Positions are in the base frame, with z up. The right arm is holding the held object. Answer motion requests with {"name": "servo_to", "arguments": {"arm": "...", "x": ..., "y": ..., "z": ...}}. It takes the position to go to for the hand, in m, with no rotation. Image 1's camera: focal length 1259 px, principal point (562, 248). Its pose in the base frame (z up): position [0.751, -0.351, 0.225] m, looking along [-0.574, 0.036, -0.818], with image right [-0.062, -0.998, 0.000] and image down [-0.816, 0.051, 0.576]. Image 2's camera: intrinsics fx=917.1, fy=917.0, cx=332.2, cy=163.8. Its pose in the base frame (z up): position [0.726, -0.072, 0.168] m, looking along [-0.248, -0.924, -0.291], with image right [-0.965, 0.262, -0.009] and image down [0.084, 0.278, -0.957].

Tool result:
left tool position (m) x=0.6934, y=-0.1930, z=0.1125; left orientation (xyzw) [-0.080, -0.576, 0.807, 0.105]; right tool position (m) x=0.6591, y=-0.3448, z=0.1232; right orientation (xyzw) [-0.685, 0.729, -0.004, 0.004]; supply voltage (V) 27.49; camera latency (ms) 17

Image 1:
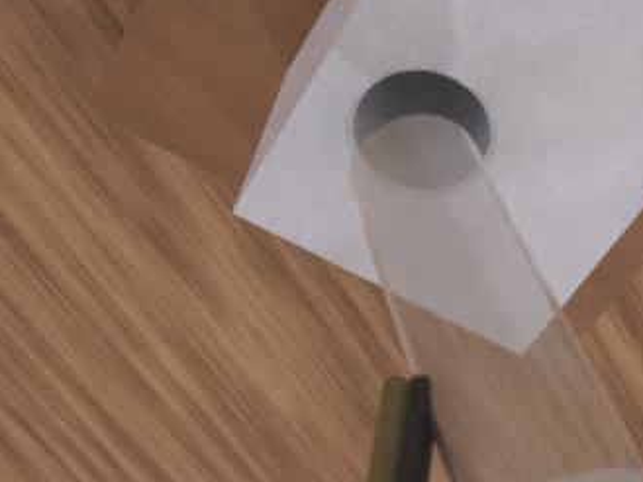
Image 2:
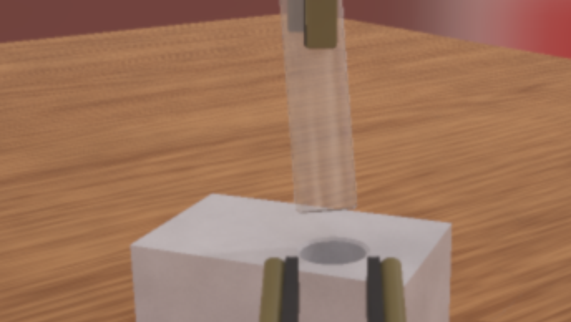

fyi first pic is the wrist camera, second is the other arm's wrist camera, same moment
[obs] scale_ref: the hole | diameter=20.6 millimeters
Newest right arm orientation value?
[-0.685, 0.729, -0.004, 0.004]

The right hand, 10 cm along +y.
{"name": "servo_to", "arguments": {"arm": "right", "x": 0.6591, "y": -0.2448, "z": 0.1232}}
